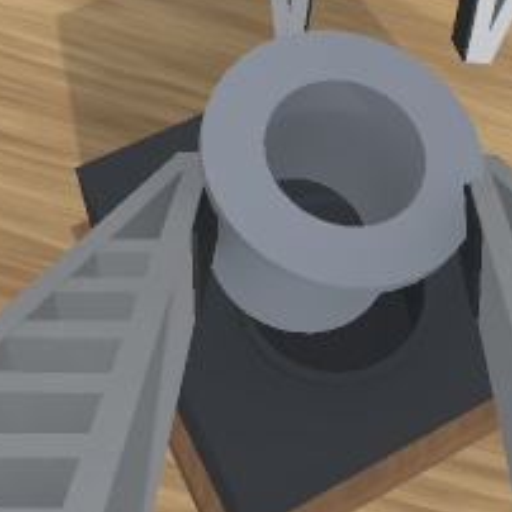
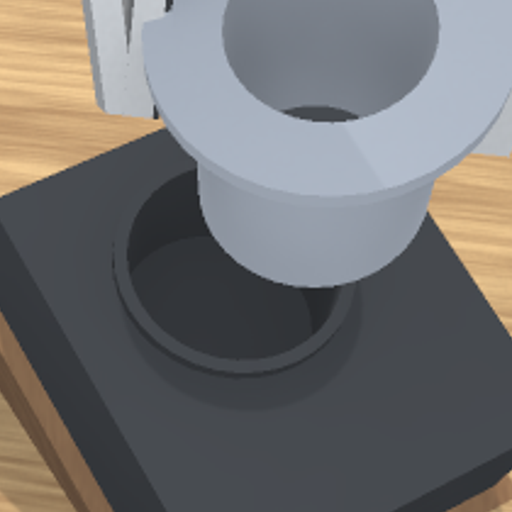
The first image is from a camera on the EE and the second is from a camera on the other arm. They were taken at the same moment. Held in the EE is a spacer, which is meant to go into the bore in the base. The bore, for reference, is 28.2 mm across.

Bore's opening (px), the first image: (335, 283)
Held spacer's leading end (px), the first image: (299, 242)
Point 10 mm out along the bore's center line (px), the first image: (339, 258)
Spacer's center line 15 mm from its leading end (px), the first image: (323, 195)
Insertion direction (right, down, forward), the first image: [-0.06, 0.54, 0.84]
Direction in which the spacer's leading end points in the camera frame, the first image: [-0.23, 0.54, 0.81]
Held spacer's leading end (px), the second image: (313, 182)
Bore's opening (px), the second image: (236, 259)
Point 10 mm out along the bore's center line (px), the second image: (249, 218)
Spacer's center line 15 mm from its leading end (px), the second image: (321, 105)
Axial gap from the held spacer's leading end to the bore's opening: 17.1 mm
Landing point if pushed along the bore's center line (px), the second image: (283, 256)
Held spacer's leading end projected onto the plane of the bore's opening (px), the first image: (295, 287)
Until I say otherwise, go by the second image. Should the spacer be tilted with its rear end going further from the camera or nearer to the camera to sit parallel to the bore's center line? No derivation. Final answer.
Further
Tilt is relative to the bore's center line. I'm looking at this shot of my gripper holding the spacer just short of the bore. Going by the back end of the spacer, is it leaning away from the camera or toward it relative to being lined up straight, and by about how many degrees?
Toward the camera, 4°
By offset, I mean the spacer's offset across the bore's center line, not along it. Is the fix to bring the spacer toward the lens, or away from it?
Toward the lens, 2.9 mm.
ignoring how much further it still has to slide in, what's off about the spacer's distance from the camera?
it's too far
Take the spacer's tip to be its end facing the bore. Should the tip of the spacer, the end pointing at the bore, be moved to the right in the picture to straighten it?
No
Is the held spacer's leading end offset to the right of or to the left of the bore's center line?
Right
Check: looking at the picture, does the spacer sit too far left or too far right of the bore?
Too far right
